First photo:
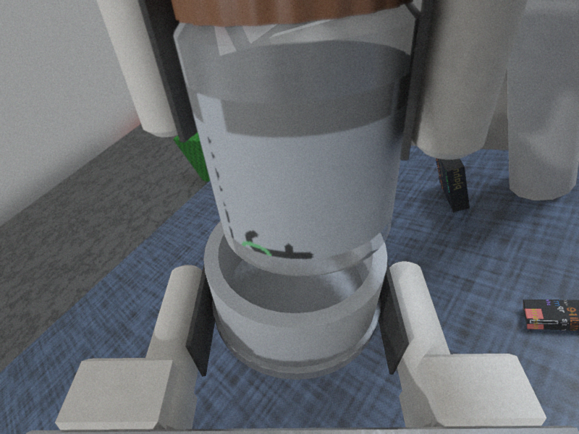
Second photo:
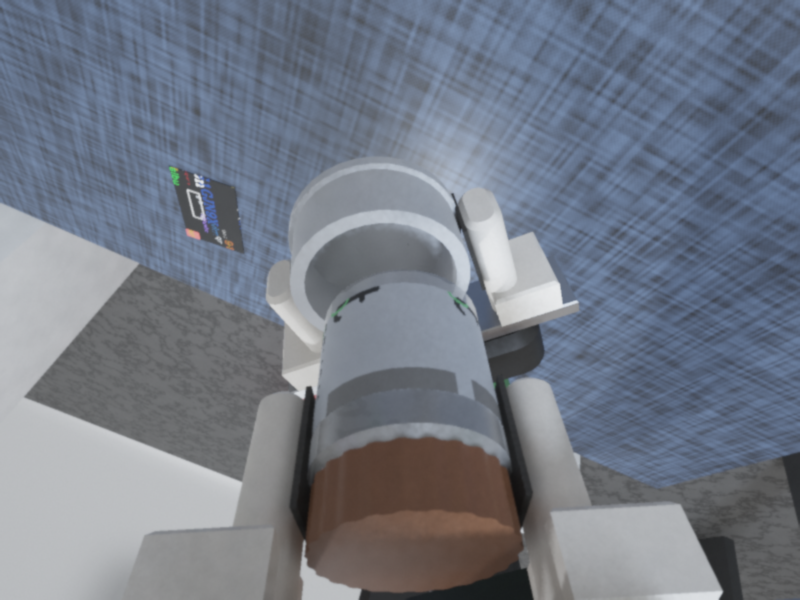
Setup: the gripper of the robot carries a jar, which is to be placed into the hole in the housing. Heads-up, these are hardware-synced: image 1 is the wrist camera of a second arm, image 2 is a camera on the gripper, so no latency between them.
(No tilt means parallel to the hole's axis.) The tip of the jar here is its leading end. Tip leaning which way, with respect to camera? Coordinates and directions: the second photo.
Away from the camera.

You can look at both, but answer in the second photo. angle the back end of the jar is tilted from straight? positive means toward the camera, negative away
+3.3°

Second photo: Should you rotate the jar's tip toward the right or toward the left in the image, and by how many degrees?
Toward the left, 4.0°

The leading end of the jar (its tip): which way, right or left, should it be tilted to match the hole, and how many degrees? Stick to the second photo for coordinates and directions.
Left, 4.0°

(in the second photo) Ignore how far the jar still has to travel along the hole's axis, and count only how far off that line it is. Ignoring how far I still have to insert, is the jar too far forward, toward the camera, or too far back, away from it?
It's too far back.

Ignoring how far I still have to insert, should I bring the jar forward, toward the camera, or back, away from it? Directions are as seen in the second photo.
I should bring it forward.

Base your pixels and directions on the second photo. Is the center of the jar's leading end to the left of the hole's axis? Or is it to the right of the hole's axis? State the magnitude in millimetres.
3.7 mm right

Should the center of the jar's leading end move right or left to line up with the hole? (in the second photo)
left
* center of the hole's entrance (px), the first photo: x=294, y=245
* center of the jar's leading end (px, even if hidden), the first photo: x=306, y=220
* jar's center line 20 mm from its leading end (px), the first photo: x=302, y=146
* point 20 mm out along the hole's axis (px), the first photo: x=293, y=188
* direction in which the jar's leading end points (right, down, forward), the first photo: [0.08, 0.79, 0.61]
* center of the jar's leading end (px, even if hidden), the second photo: x=401, y=323
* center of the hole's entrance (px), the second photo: x=381, y=285
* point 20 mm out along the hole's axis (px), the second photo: x=388, y=340
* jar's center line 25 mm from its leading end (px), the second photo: x=405, y=402
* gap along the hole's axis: 12.6 mm
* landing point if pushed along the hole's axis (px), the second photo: x=395, y=290
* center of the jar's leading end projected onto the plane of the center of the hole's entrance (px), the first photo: x=305, y=255
